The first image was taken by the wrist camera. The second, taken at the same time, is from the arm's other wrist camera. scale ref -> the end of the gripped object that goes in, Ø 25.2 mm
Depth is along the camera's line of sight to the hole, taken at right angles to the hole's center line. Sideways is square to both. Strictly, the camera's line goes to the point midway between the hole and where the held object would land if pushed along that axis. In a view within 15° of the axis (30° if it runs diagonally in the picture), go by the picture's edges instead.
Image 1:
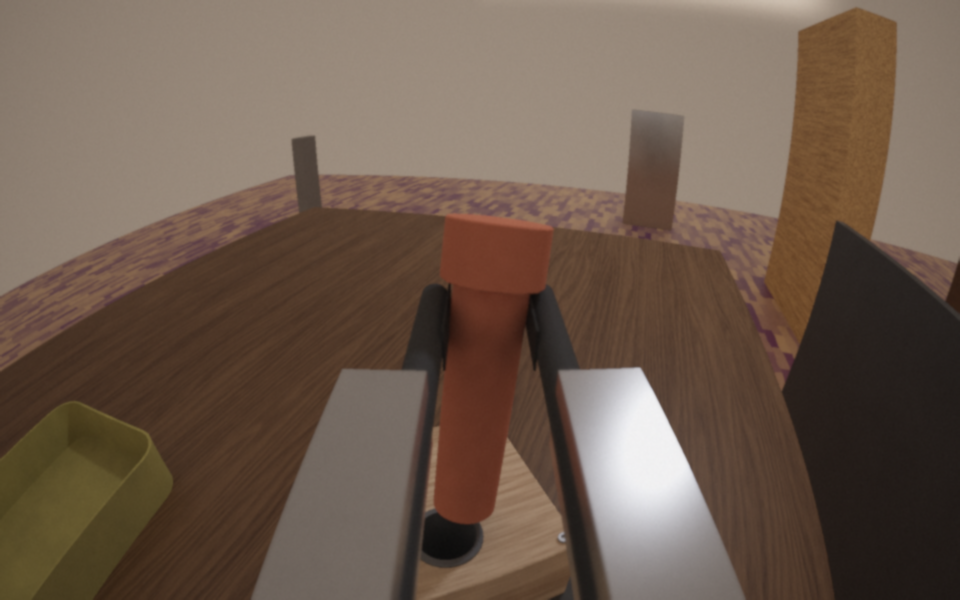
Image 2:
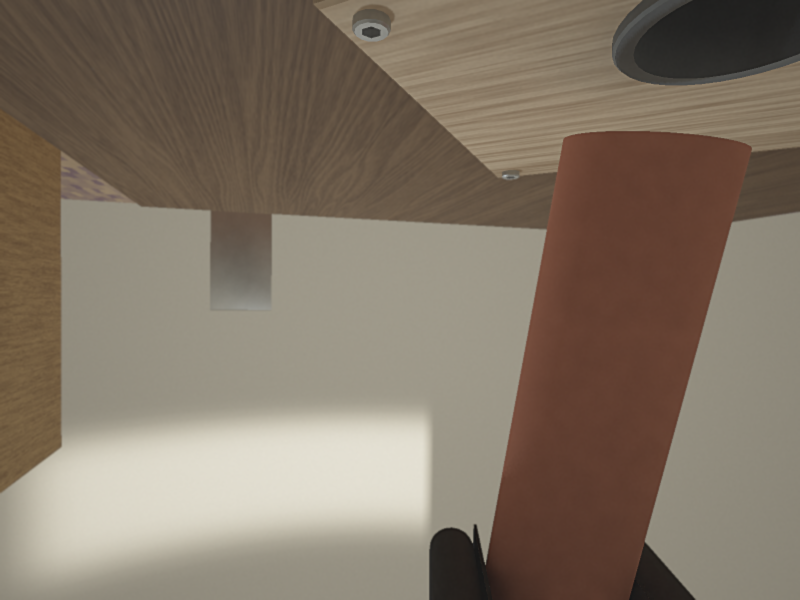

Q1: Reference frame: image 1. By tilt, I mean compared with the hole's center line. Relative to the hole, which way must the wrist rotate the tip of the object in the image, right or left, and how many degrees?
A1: Right, 8 degrees

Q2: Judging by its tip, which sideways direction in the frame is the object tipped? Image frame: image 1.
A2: Left

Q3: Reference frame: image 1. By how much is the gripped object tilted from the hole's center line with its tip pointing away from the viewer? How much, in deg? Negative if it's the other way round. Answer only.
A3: -11

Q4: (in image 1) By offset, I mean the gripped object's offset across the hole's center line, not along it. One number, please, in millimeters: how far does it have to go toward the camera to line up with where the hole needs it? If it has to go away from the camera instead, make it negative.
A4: +7.8 mm

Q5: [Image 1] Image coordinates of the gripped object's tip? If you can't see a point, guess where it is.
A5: [464, 502]

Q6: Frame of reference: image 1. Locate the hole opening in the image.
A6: [446, 534]

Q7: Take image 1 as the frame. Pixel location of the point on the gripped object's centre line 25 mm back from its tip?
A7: [470, 454]

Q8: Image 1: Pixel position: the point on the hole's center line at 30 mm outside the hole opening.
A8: [441, 491]

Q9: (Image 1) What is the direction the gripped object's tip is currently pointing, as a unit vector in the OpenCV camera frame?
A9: [-0.11, 0.96, 0.25]

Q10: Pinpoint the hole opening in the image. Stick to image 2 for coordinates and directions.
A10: [742, 33]

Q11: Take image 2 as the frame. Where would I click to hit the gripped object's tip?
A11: [650, 145]

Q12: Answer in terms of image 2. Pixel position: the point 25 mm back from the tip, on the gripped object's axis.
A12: [614, 305]

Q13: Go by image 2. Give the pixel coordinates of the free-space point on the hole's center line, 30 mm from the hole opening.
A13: [736, 261]

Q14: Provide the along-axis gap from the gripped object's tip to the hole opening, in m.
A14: 0.0118 m

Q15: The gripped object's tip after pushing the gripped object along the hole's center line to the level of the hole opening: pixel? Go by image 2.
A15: [651, 66]

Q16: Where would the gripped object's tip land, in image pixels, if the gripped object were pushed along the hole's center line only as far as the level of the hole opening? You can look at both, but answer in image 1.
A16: [464, 518]

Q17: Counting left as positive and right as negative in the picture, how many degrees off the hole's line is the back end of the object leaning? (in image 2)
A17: 11°

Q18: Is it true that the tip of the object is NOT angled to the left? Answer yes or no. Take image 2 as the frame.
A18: yes

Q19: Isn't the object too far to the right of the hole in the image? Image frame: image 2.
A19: No
